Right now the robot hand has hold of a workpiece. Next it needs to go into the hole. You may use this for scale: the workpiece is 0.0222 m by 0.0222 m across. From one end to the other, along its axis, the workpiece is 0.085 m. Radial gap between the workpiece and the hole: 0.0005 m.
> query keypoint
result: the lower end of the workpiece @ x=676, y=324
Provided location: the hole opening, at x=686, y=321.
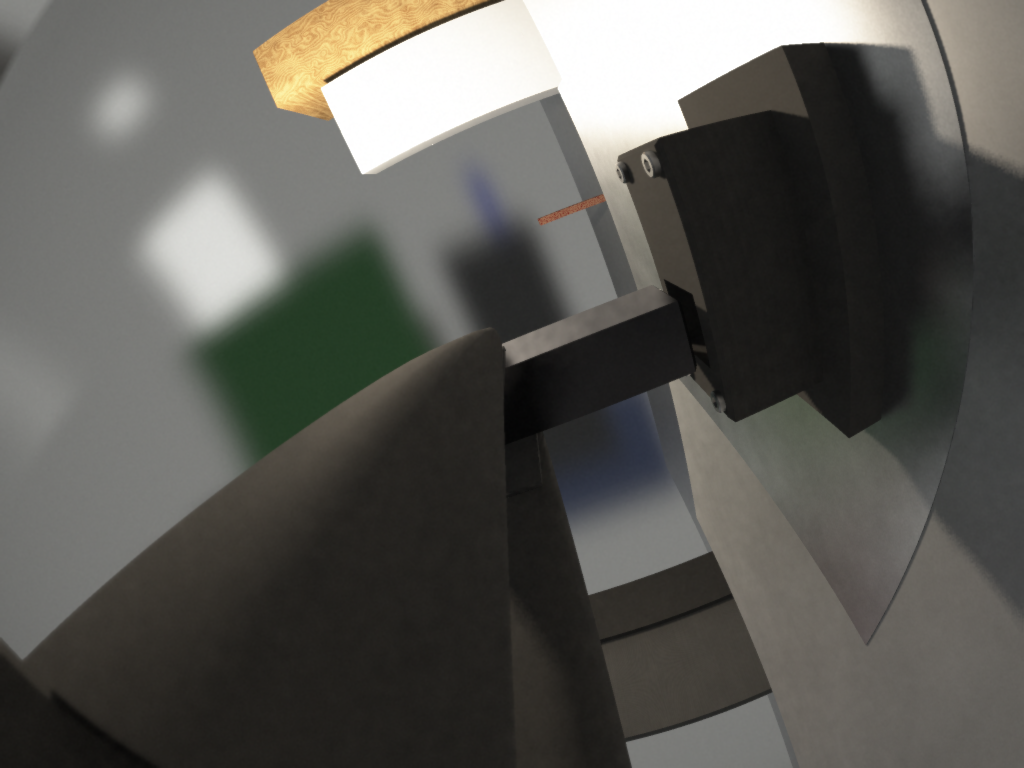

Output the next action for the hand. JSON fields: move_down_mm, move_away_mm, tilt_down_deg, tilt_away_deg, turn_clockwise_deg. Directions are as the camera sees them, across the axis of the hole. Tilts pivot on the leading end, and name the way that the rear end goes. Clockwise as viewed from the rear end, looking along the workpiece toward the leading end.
{"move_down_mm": 0.1, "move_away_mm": -0.3, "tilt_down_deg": 0, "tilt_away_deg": 0, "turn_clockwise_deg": 0}
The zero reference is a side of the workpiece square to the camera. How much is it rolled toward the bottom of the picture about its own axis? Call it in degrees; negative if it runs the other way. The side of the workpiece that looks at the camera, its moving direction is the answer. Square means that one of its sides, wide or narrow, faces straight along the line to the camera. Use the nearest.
23
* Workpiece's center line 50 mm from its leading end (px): x=523, y=384
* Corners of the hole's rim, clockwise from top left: x=663, y=278, x=692, y=294, x=710, y=368, x=681, y=342
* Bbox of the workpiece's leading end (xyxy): [657, 287, 696, 365]
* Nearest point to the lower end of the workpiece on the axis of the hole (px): x=677, y=325
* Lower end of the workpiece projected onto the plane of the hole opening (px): x=686, y=320
